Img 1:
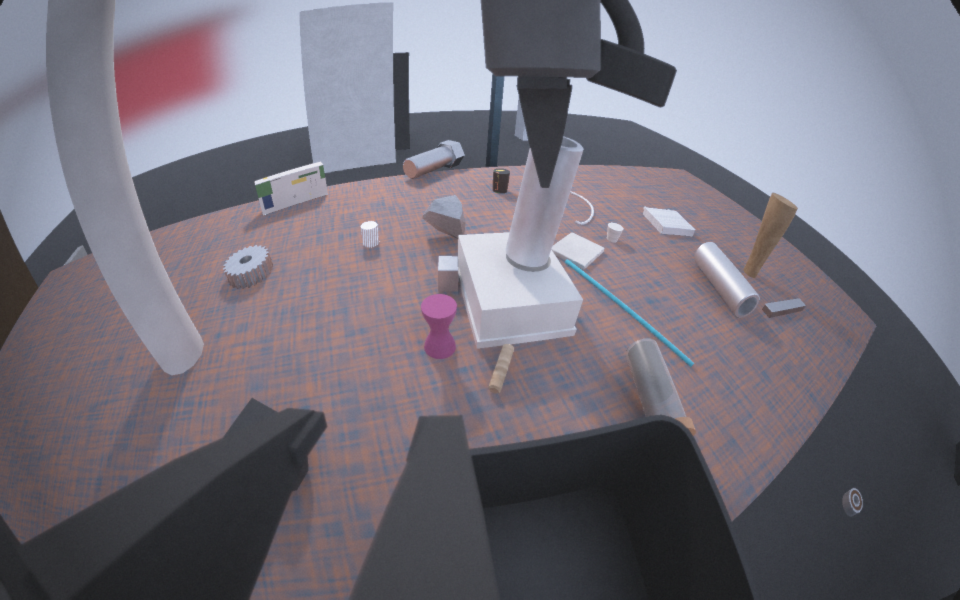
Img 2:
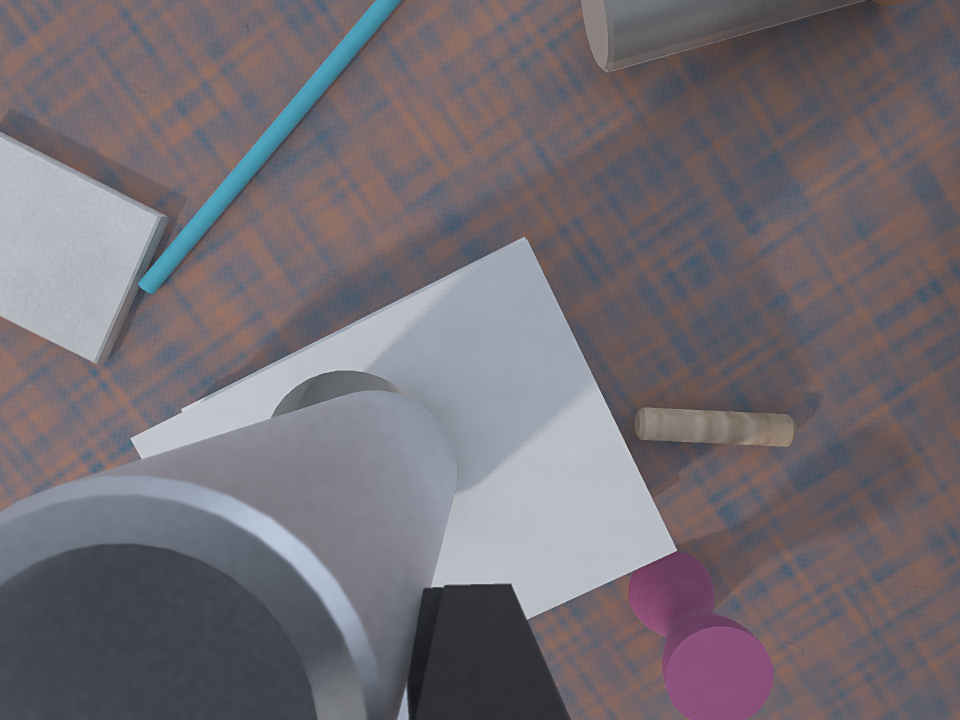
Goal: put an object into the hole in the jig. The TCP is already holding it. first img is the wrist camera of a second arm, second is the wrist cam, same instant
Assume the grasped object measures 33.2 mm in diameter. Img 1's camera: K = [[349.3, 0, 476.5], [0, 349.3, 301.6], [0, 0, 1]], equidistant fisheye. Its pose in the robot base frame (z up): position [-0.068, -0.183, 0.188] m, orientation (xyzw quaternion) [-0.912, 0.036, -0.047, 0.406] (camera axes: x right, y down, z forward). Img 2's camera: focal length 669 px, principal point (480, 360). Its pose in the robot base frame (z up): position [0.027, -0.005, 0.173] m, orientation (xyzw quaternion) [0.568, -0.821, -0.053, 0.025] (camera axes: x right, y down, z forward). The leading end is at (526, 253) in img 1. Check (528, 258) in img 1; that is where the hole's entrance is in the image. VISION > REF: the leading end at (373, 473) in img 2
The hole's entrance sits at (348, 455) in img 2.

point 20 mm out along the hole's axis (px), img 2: (324, 483)
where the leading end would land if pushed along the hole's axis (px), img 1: (525, 262)
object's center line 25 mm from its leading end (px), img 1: (534, 225)
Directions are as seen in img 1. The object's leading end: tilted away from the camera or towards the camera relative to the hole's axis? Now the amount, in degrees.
0°
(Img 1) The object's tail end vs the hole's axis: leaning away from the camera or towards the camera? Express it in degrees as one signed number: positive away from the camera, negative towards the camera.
0
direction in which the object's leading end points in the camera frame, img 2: [0.02, -0.02, 1.00]
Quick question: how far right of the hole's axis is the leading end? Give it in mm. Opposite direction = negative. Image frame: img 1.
-1.8
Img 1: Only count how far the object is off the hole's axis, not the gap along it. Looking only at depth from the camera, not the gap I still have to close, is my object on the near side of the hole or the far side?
It's on the near side.
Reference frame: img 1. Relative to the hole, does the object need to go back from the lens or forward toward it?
Back from the lens, 6.7 mm.
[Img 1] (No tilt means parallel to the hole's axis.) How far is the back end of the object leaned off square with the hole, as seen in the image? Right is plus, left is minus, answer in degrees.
6°
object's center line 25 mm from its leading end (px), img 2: (346, 502)
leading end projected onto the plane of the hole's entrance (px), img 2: (380, 462)
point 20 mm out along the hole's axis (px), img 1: (532, 236)
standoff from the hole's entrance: 8.3 mm
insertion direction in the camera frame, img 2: [0.02, -0.12, 0.99]
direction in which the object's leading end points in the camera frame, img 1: [-0.15, 0.72, 0.68]
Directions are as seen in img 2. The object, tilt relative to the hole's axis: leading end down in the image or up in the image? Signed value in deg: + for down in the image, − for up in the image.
6
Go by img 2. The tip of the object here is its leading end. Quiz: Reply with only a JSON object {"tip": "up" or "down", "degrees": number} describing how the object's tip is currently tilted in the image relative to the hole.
{"tip": "down", "degrees": 6}
